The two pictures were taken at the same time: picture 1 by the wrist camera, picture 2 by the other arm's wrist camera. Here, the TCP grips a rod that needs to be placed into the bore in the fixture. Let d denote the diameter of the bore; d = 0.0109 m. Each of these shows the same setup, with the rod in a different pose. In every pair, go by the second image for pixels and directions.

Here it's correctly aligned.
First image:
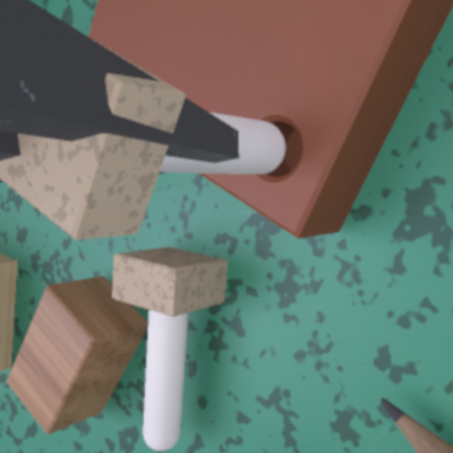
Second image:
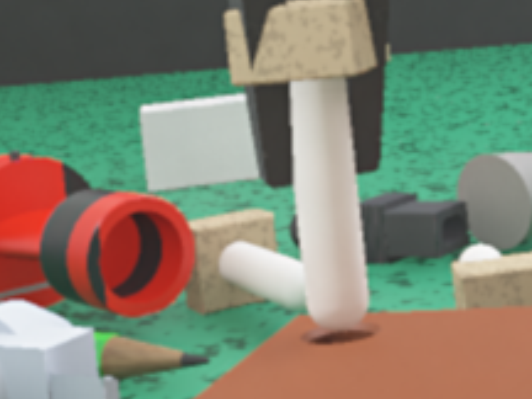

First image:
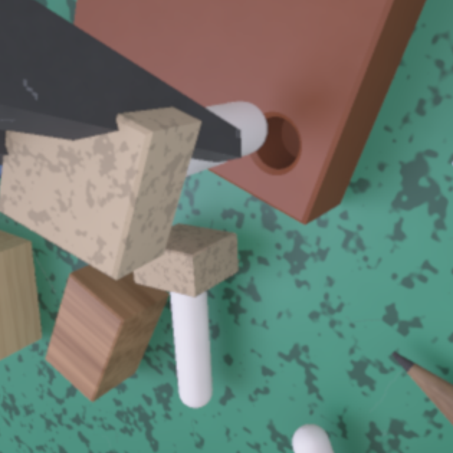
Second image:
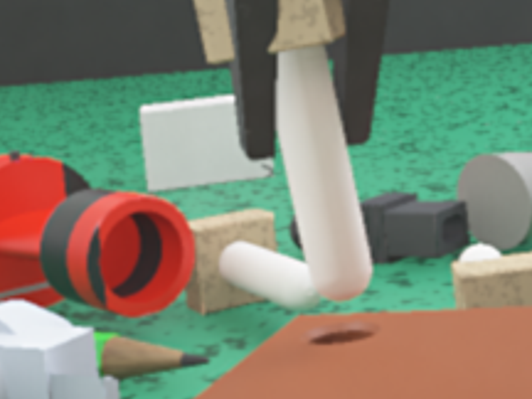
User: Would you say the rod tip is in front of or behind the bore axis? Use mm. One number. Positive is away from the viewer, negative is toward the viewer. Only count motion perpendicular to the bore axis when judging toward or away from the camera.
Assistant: -4.5
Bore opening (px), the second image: [341, 332]
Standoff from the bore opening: 6.3 mm
